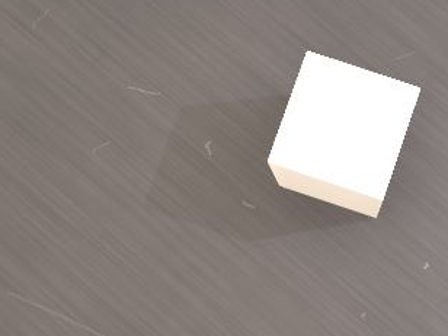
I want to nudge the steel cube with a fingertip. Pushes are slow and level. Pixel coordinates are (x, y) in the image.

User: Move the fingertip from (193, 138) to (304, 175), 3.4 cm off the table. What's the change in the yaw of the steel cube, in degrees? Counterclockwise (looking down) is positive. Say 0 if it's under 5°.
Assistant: 30
